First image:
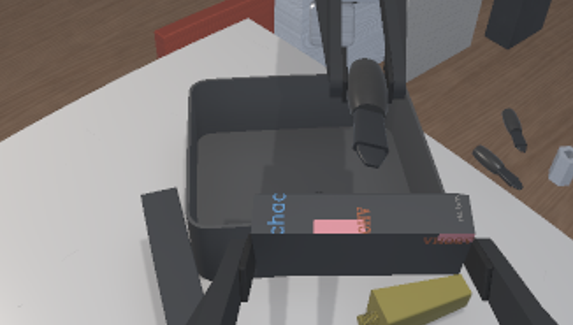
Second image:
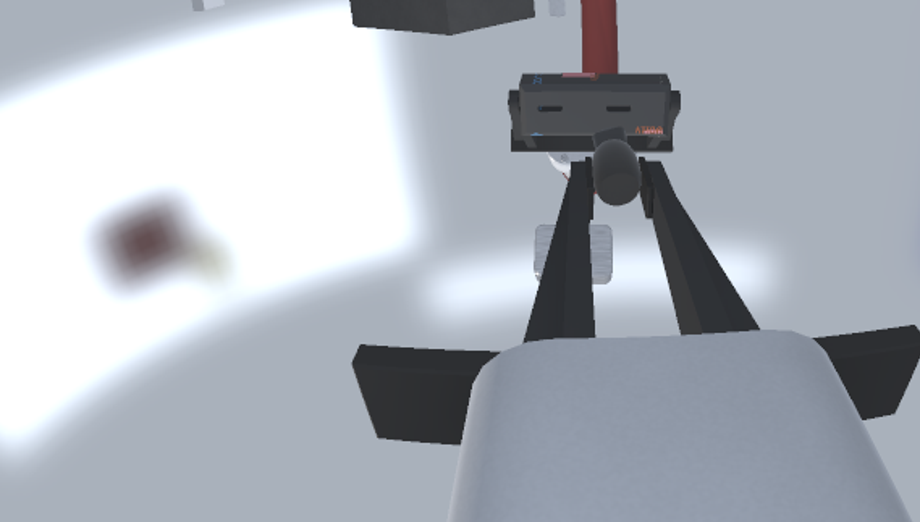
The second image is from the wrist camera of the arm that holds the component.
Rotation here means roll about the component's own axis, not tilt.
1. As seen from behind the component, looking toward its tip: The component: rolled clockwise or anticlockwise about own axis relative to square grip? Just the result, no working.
Anticlockwise
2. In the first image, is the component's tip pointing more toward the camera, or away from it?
Toward
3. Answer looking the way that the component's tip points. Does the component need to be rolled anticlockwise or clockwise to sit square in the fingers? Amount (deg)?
Clockwise, 16°
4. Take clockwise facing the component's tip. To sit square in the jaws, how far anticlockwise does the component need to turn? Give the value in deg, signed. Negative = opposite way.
16
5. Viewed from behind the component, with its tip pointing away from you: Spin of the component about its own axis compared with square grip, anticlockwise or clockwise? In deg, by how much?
Anticlockwise, 16°
